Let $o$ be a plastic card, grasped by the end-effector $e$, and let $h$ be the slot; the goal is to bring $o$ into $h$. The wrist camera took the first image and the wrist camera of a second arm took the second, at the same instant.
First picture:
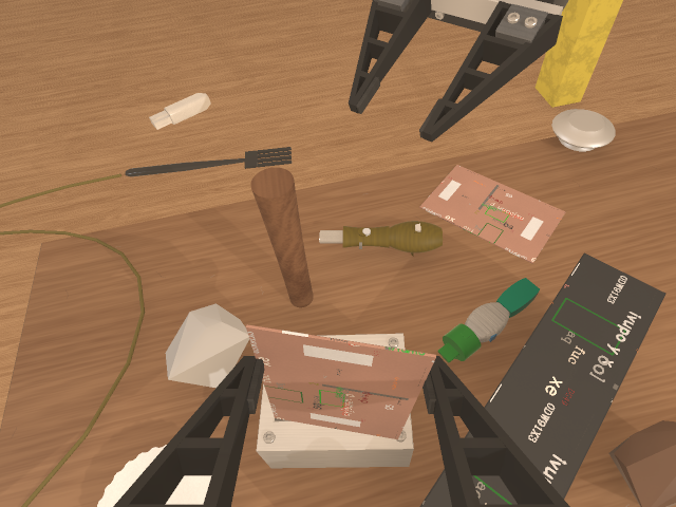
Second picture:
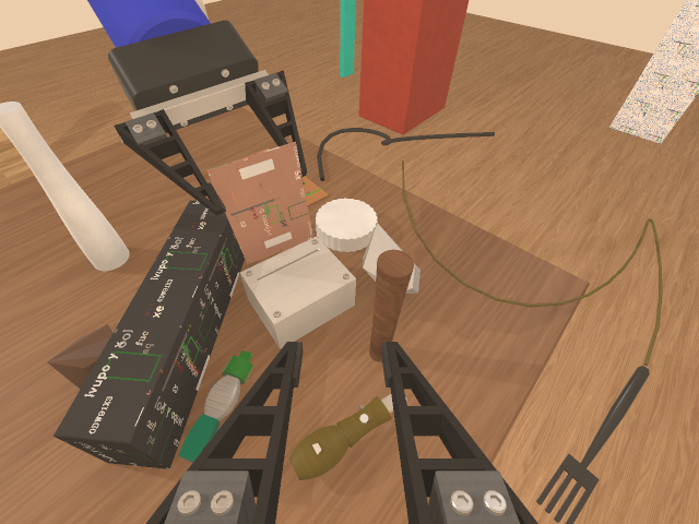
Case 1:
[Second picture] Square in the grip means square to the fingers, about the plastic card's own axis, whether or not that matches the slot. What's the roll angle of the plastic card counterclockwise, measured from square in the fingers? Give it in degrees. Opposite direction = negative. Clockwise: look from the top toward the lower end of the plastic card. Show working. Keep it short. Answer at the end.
Across its lower end, its midline runs from (249, 263) to (311, 238)
Square in the fingers, that would run from (251, 267) to (309, 235)
So it's rolled about 9° clockwise
So: -9
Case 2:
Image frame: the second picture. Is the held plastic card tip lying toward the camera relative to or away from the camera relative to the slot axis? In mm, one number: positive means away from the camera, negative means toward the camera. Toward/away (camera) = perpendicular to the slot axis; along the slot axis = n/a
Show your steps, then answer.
The second picture: lower end at (281, 250), slot at (289, 263)
The first picture: lower end at (335, 427), slot at (333, 417)
Let g be the gap along the axis, d the offset away from the second picture's camera, and s the offset to the right in the second picture
s ≈ -4.4 mm
In the second picture it looks 10.6 mm out along the axis: 0.66 g + 0.75 d + 0.01 s = 10.6
In the first picture it looks -4.3 mm out along the axis: 0.29 g - 0.76 d + 0.58 s = -4.3
Solving: g = 9.4 mm, d = 5.9 mm
So: +5.9
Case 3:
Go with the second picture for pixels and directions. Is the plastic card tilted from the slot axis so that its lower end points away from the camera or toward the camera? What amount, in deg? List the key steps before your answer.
If it were straight, the plastic card would be seen about 44° from end-on
It's seen about 42° from end-on
Its top leans 44 - 42 = 2° toward the camera, so its lower end points away from the camera
So: away, 2°
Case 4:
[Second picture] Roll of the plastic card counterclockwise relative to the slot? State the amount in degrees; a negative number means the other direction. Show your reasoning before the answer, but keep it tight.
Across its lower end, its midline runs from (249, 263) to (311, 238)
Matched to the slot, that would run from (251, 267) to (309, 235)
So it's rolled about 9° clockwise
So: -9
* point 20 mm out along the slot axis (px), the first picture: (329, 403)
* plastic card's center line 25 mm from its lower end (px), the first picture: (336, 409)
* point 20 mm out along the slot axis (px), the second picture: (286, 245)
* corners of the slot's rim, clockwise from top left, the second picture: (257, 278), (317, 249), (318, 250), (258, 279)
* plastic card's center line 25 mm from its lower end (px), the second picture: (274, 228)
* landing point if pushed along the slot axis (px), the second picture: (282, 259)
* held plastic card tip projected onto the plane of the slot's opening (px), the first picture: (337, 433)
